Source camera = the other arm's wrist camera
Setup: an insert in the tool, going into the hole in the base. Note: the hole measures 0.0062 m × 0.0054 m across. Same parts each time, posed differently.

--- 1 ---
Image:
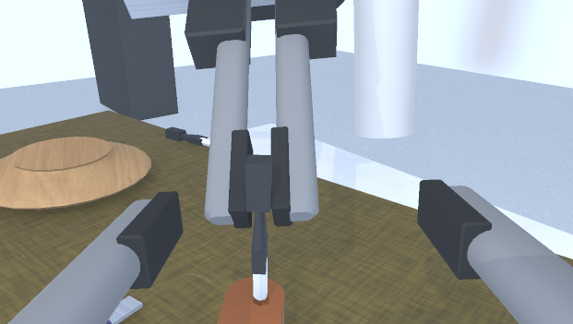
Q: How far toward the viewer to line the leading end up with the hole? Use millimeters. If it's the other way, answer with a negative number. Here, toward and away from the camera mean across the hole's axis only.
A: 0.0
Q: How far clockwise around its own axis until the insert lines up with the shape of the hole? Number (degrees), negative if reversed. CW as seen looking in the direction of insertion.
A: 0
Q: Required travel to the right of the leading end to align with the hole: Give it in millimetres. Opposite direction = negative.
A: +0.3
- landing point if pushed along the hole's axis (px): (260, 300)
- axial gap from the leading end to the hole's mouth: 1.3 mm

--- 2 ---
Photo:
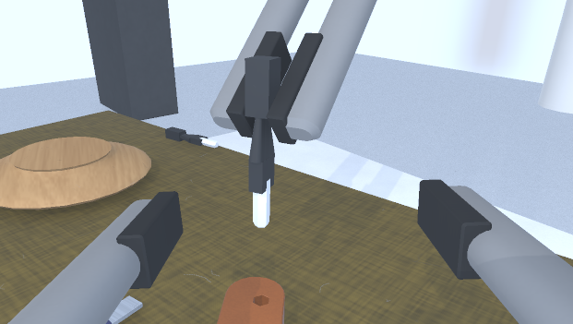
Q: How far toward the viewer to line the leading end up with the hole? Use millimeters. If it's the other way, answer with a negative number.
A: +1.4
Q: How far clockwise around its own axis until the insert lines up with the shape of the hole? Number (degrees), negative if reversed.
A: -19
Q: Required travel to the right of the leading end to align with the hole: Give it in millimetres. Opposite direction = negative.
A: -0.1
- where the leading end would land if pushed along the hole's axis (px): (261, 297)
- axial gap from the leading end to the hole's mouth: 29.3 mm

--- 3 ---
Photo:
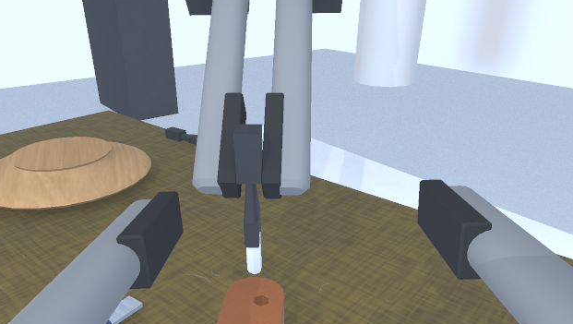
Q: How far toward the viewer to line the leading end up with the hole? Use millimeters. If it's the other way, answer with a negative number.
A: +2.2
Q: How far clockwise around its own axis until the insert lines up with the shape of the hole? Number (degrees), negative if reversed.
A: +1
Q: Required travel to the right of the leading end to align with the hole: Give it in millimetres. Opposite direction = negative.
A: +2.1
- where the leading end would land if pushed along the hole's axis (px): (255, 296)
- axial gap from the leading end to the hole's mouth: 10.9 mm

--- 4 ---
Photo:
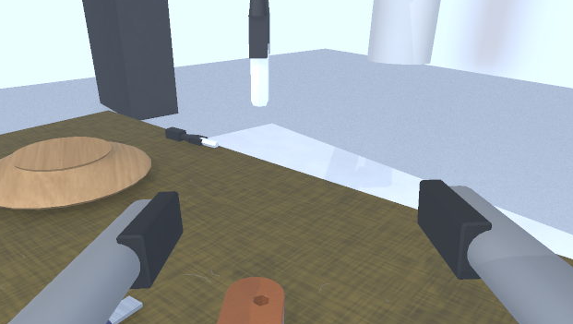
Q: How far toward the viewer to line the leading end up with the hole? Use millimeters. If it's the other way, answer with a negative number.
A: 0.0
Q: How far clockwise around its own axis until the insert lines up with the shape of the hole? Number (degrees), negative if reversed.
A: 0
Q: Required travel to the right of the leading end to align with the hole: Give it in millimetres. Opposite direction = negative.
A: 0.0
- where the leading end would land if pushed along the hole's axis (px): (261, 300)
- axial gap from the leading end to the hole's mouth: 68.3 mm

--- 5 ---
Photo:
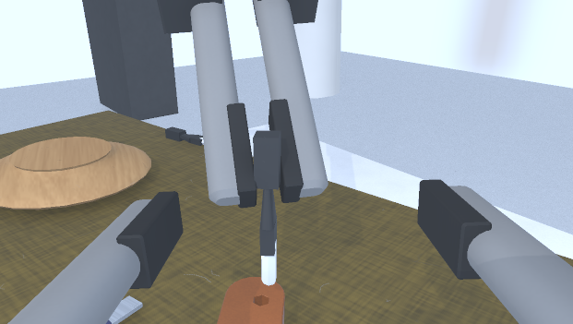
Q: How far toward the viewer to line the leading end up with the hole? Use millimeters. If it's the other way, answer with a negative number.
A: -1.5
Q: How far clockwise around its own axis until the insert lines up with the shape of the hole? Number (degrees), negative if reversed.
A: -1
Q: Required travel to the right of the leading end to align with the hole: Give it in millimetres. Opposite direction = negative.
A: -2.7
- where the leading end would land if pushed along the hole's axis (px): (269, 302)
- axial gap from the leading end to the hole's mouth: 8.8 mm

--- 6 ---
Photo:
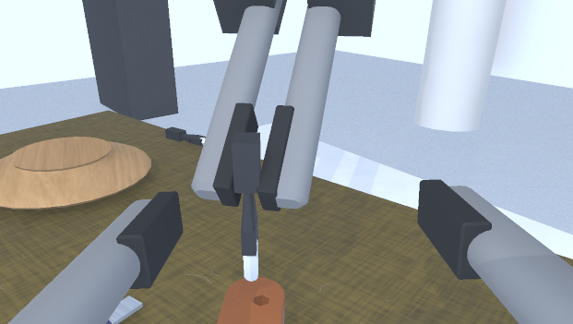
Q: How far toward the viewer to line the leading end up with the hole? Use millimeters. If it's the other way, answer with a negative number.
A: +0.1
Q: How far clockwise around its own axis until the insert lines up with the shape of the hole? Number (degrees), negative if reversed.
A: +2
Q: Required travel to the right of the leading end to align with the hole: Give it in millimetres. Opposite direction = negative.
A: +3.3
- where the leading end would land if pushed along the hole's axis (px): (251, 299)
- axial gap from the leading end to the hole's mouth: 9.5 mm
